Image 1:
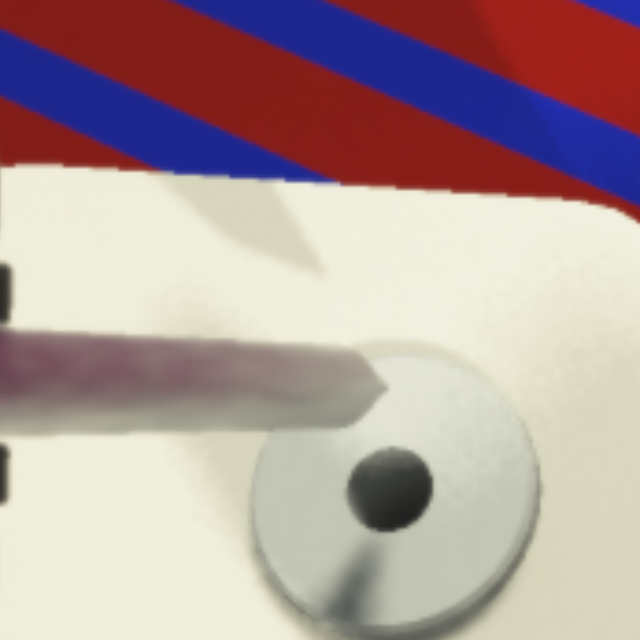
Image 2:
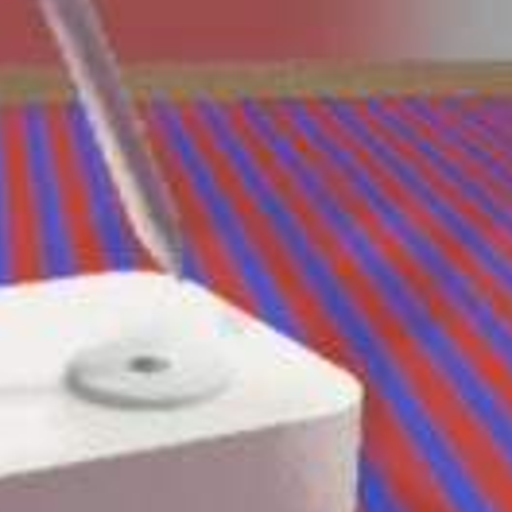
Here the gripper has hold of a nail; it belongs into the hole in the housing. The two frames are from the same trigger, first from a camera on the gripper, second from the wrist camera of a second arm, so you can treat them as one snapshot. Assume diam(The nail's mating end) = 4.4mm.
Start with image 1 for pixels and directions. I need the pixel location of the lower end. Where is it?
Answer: (382, 387)
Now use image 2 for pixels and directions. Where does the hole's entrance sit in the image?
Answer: (147, 364)
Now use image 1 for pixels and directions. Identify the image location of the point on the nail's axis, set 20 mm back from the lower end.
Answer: (227, 385)
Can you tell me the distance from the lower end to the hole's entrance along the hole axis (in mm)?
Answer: 8.6
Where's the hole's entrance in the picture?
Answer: (389, 489)
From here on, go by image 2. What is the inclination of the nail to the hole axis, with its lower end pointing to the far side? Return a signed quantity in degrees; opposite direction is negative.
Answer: 5
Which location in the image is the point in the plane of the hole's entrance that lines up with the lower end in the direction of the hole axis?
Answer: (179, 363)
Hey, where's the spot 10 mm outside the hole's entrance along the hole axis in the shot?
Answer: (148, 269)
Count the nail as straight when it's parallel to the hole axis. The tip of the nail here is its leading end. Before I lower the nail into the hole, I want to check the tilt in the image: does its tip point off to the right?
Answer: Yes
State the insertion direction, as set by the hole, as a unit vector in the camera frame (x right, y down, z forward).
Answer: [0.03, 0.96, 0.29]
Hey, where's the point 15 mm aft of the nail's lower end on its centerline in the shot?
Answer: (126, 149)
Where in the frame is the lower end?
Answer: (180, 283)
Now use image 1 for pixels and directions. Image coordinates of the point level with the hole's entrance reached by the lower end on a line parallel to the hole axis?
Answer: (418, 441)
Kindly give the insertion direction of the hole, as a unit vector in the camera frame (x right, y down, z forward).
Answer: [0.19, 0.30, 0.93]
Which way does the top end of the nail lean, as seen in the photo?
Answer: Left
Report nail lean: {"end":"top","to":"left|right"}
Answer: {"end":"top","to":"left"}
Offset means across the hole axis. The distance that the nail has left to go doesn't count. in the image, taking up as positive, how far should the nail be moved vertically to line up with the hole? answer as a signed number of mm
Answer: -2.8 mm
